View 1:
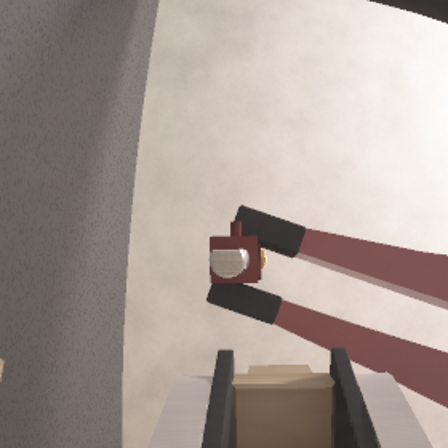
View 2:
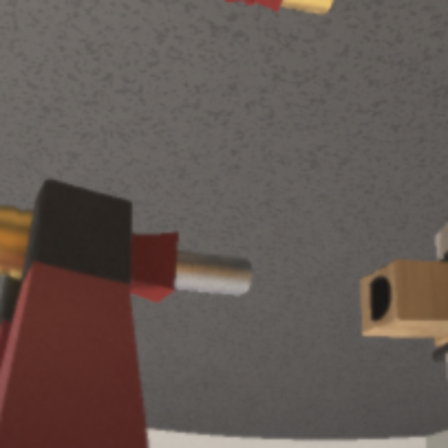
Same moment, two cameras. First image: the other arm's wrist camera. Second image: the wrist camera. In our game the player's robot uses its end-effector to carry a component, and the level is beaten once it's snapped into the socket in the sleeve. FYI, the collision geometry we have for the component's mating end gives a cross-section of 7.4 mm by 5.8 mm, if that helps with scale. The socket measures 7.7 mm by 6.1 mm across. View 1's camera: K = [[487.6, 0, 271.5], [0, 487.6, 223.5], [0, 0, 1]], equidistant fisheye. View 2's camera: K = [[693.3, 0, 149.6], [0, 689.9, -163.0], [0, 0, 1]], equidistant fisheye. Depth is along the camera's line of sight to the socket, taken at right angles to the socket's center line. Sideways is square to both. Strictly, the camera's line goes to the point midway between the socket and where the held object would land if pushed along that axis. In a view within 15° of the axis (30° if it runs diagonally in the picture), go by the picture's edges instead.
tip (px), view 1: (226, 259)
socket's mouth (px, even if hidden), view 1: (278, 392)
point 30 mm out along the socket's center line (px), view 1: (275, 364)
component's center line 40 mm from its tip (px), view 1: (242, 259)
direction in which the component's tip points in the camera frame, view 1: [-0.02, -0.07, -1.00]
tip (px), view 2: (245, 276)
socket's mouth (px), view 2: (377, 298)
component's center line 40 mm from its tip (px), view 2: (27, 244)
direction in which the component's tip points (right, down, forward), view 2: [0.96, 0.26, 0.11]
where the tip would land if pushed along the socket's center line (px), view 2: (302, 283)
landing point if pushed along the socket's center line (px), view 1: (221, 256)
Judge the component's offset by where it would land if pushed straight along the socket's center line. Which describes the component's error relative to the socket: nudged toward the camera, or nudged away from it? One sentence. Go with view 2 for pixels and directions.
It's nudged away from the camera.
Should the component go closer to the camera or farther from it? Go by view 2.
Closer
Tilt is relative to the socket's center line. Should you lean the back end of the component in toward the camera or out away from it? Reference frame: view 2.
toward
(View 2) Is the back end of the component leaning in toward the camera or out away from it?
away
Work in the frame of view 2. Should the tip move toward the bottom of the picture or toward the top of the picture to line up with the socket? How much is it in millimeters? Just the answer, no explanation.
down, 2 mm
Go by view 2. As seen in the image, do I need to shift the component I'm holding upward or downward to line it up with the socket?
downward
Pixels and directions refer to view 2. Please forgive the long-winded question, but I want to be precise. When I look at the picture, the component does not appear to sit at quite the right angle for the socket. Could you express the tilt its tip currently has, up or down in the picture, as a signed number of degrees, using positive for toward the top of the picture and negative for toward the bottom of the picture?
+3°
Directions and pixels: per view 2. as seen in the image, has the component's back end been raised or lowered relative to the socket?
it's been lowered.
